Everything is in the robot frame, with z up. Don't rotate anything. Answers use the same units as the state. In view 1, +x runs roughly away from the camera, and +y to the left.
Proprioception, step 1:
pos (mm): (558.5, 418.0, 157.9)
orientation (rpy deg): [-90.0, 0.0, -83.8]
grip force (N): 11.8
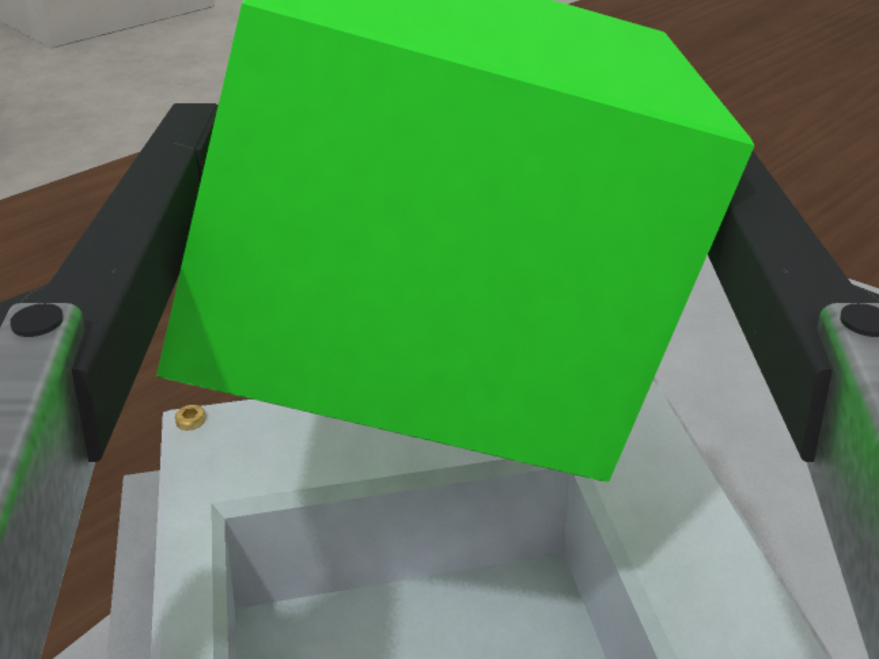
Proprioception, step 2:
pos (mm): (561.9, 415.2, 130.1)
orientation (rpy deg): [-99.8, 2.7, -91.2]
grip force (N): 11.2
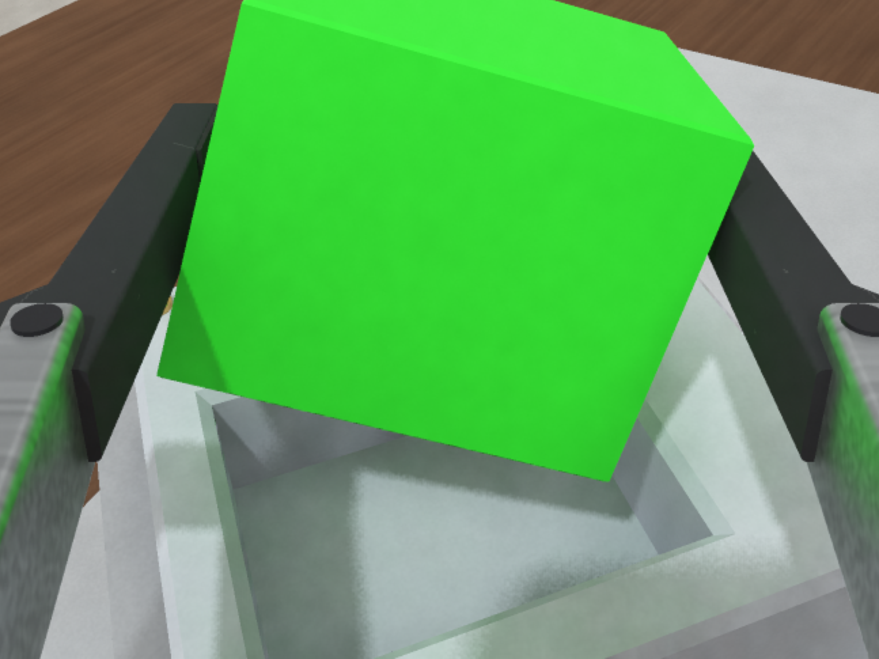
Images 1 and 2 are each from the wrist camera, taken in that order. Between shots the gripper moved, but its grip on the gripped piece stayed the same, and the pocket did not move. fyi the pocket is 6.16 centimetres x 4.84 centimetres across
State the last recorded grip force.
11.2 N
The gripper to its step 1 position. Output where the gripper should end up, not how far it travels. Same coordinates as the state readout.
(558.5, 418.0, 157.9)
